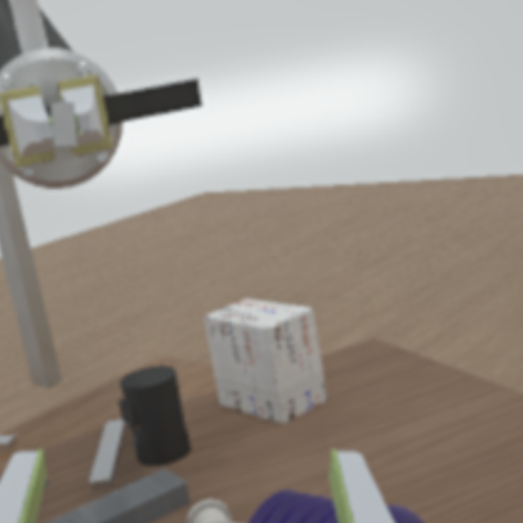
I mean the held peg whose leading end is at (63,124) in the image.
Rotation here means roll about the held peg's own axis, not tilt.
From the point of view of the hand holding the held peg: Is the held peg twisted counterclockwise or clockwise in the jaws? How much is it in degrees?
counterclockwise, 8.8°
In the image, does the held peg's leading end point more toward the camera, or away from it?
toward
